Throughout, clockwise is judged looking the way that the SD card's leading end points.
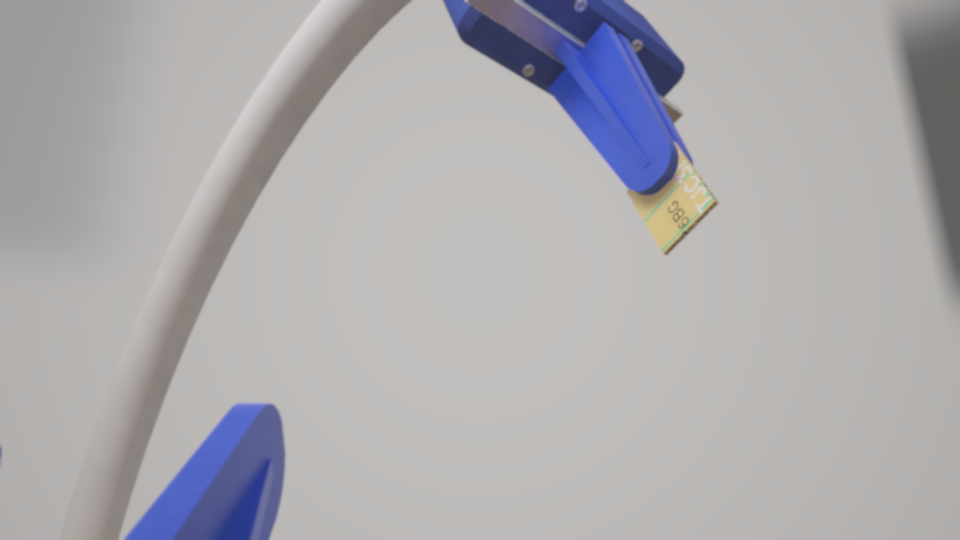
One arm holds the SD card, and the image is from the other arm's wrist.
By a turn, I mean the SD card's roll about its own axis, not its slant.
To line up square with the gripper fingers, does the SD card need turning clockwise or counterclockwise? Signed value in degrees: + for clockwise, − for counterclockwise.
-5

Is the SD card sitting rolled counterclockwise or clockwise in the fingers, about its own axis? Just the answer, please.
clockwise

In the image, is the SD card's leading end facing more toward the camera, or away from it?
toward
